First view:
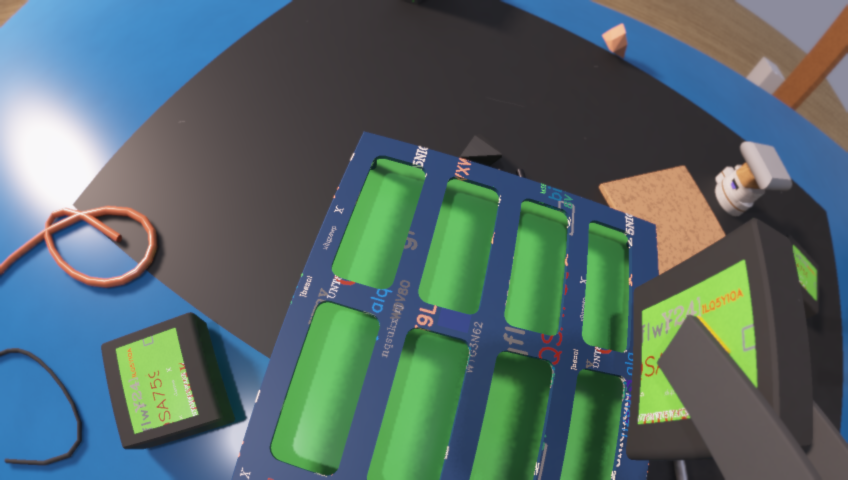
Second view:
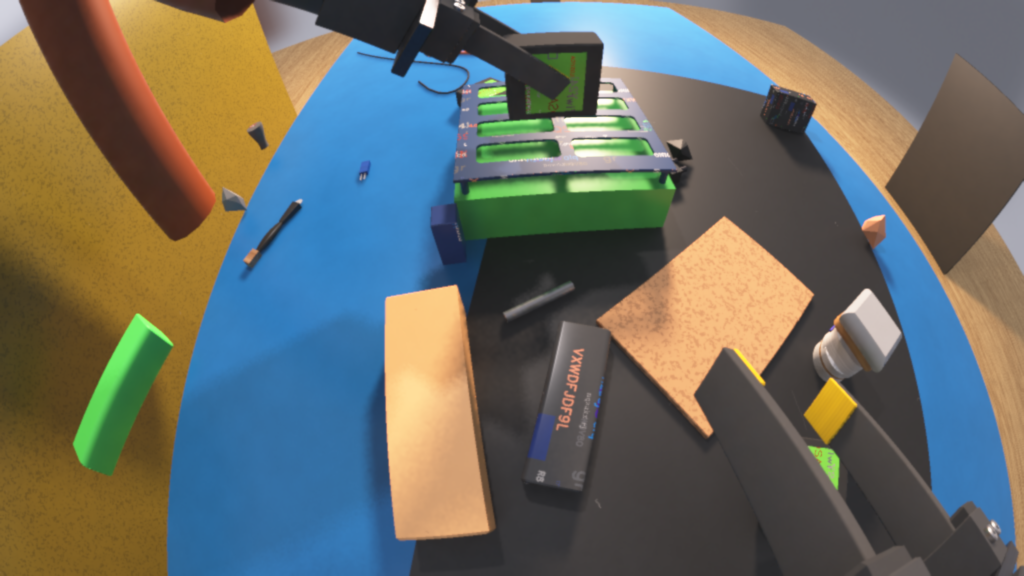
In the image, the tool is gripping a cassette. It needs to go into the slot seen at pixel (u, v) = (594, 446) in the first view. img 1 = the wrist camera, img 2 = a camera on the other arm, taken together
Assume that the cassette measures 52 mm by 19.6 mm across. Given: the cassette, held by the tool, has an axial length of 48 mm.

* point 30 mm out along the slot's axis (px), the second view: [515, 109]
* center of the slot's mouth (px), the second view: [518, 150]
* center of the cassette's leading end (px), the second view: [551, 109]
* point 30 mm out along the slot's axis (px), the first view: [647, 444]
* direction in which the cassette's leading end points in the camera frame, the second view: [0.05, 0.49, 0.87]
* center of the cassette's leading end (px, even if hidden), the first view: [654, 373]
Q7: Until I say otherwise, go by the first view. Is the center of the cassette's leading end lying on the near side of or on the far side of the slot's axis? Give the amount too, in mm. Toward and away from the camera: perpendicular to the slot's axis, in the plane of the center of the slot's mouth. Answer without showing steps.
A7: far side, 5.8 mm
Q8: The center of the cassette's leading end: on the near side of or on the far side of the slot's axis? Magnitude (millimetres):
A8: far side, 5.8 mm
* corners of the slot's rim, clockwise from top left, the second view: [476, 144], [557, 138], [562, 157], [475, 163]
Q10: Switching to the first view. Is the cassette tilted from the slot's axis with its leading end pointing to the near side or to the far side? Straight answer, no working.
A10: near side
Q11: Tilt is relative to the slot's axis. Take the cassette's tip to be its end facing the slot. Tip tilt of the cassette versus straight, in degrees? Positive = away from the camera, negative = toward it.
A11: -5°
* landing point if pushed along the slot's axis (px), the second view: [551, 148]
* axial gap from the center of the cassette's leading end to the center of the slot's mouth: 29.1 mm
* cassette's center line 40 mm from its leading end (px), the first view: [765, 339]
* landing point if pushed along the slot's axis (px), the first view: [603, 387]
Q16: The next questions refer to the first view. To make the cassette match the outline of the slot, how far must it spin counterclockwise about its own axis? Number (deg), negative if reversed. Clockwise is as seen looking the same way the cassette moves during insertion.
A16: -2
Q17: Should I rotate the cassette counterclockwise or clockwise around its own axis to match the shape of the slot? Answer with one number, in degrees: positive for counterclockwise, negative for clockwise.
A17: -2
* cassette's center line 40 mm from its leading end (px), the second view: [552, 50]
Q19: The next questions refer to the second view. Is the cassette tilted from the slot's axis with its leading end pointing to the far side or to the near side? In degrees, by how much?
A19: far side, 5 deg
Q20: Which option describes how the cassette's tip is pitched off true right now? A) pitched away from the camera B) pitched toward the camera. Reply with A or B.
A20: A
